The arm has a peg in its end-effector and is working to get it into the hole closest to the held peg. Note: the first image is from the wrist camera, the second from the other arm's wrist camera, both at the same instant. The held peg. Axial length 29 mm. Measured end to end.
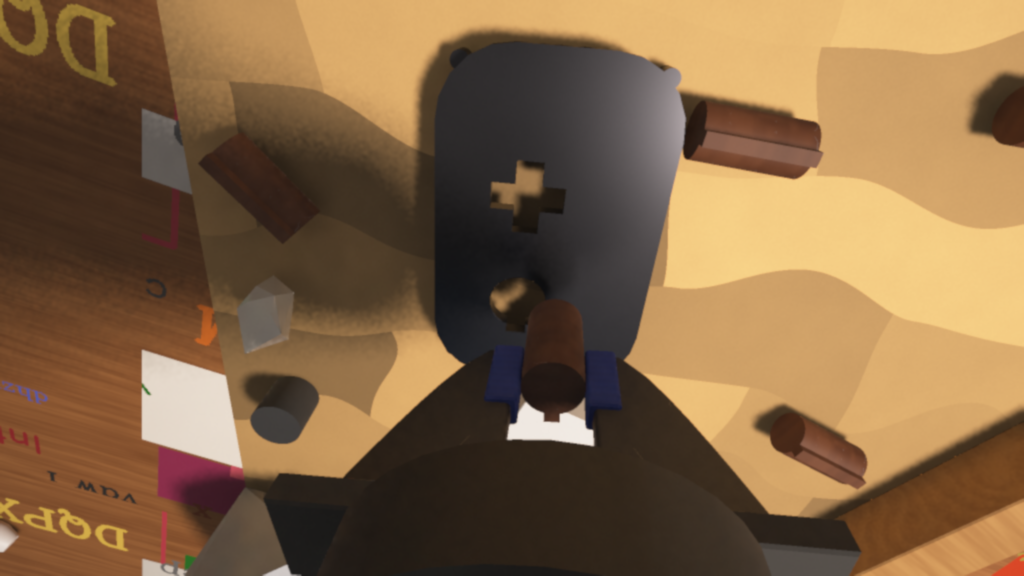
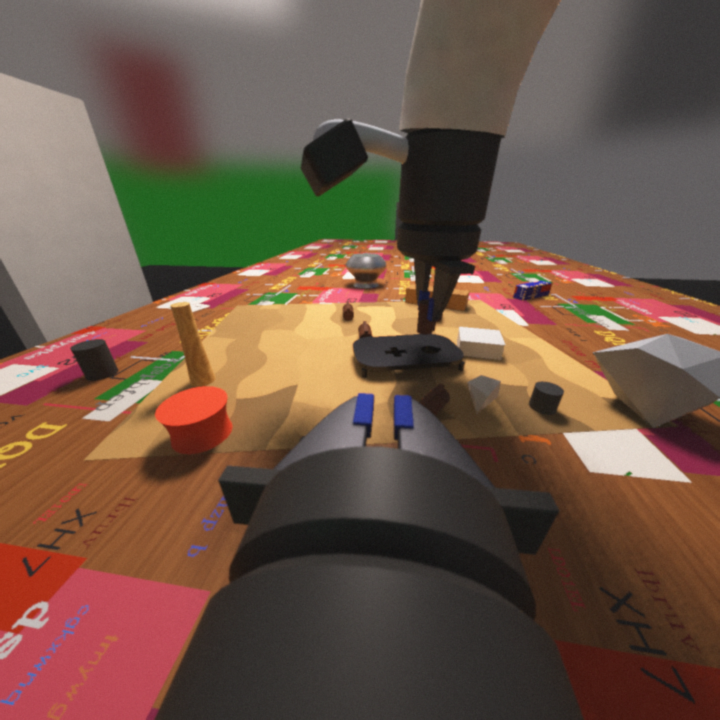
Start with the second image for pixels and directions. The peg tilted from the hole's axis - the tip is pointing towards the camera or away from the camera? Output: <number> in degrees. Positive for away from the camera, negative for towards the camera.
2
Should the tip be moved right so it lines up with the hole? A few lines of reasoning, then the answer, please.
Tip at (424, 331), hole at (430, 349)
Gap along the axis ≈ 14.2 mm
Pushed straight in, it lands at (423, 344)
Its miss has a component of 7.7 px left
Scale that way ≈ 1.07 px/mm
Offset = 7.7 / 1.07 = 7.2 mm
Answer: yes
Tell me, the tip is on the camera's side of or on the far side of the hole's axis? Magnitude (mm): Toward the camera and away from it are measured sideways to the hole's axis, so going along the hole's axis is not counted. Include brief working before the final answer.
The second image: tip at (424, 331), hole at (430, 349)
The first image: tip at (555, 322), hole at (517, 302)
Let g be the gap along the axis, d the offset away from the second image's camera, and s the offset to the right in the second image
s ≈ -7.2 mm
In the second image it looks 16.6 mm out along the axis: 0.91 g + 0.42 d + 0.01 s = 16.6
In the first image it looks 10.9 mm across the axis (right is positive): 0.93 d - 0.38 s = 10.9
Solving: g = 14.3 mm, d = 8.8 mm
Answer: 8.8 mm to the far side
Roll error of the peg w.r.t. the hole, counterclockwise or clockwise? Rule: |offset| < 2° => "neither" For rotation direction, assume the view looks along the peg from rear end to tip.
counterclockwise
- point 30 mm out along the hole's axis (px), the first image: (511, 362)
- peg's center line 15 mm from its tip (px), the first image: (554, 353)
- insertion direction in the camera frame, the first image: [0.06, -0.49, 0.87]
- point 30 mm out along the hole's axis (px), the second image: (434, 319)
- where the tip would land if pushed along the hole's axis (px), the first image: (554, 296)
